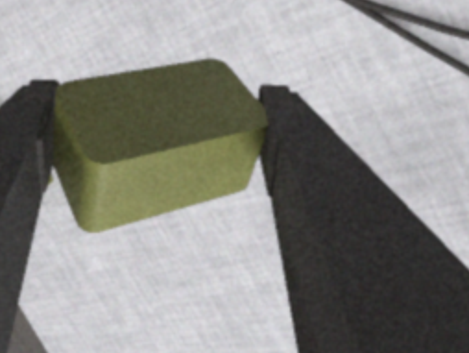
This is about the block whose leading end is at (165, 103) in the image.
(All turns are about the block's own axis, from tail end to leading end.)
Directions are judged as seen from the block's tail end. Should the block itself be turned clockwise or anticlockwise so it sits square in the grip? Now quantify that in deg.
Anticlockwise, 26°
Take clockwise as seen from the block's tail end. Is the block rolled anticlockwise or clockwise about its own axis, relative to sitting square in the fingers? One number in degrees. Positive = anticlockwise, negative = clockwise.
-26
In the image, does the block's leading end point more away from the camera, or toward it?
Toward
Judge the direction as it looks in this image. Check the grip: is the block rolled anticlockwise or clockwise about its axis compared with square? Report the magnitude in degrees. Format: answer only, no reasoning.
Anticlockwise, 26°
